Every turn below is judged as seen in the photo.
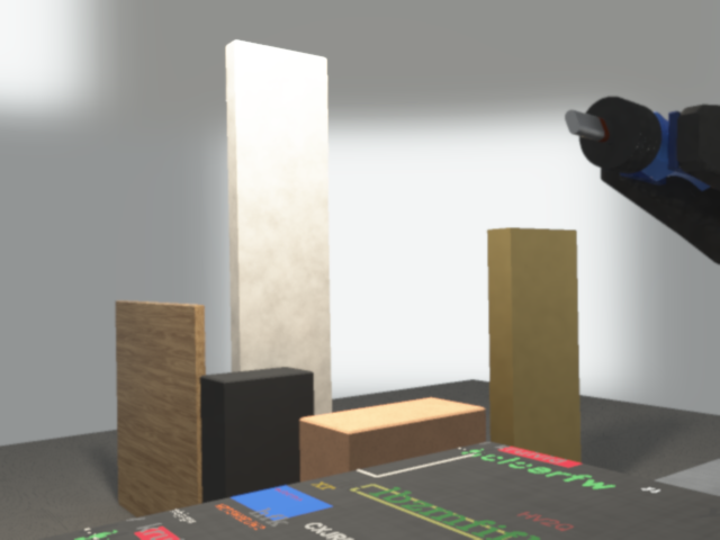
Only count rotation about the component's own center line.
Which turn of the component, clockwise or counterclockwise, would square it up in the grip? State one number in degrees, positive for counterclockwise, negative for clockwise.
-21
